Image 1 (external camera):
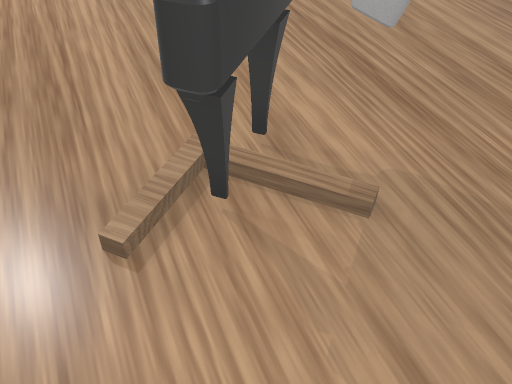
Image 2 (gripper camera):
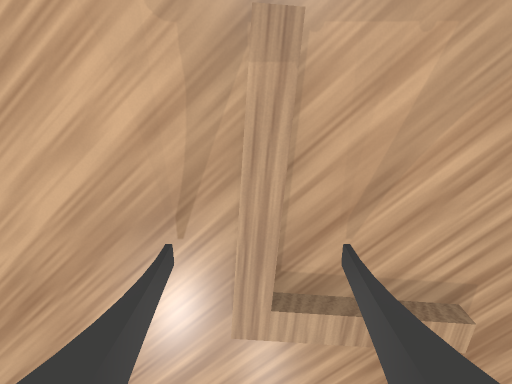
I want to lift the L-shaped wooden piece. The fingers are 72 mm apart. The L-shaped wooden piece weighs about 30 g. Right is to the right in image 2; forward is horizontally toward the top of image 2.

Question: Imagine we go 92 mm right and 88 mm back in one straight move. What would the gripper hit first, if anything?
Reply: The L-shaped wooden piece
